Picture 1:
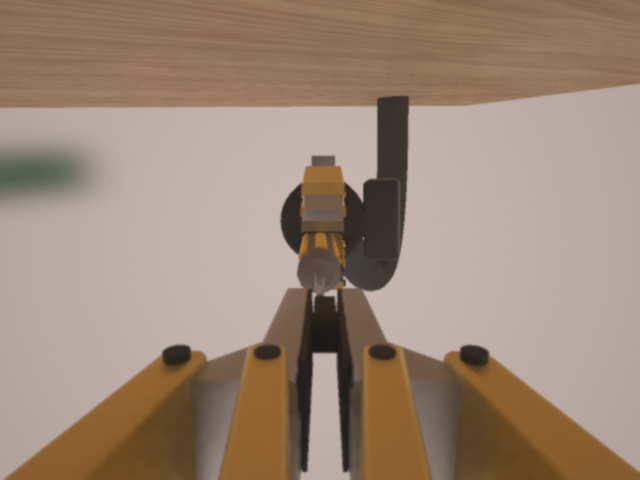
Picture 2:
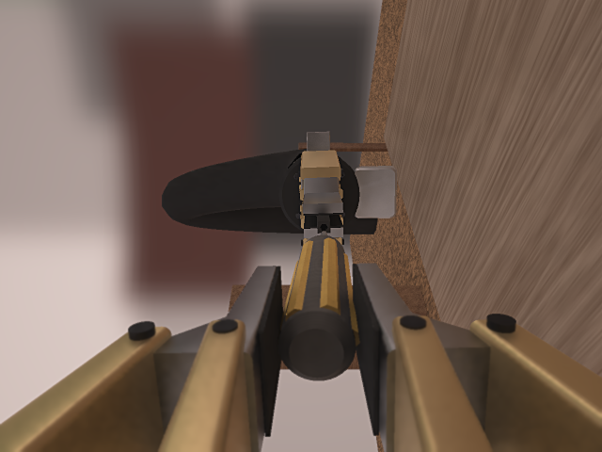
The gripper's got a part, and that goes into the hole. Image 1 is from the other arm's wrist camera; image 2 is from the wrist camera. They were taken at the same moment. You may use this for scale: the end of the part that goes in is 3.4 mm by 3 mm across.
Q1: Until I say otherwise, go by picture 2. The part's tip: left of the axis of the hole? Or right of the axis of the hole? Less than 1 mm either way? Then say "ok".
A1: ok
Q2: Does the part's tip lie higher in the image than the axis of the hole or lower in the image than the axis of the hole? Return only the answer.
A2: Lower
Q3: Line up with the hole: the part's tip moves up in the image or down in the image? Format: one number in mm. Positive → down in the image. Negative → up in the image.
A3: -2
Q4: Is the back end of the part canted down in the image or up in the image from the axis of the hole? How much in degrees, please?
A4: Down, 1°
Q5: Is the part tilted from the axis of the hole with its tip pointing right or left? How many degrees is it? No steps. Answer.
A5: Right, 3°
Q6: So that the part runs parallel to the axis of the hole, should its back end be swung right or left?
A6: Right
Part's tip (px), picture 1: (320, 297)
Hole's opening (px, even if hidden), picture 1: (324, 306)
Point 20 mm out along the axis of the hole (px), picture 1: (324, 286)
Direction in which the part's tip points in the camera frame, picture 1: [0.01, 0.15, -0.99]
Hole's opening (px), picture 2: (323, 227)
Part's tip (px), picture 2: (324, 234)
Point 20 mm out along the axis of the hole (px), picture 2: (325, 236)
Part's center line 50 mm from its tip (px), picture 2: (322, 266)
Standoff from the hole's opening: 9 mm
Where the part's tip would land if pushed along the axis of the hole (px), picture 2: (323, 230)
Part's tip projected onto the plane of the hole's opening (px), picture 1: (319, 306)
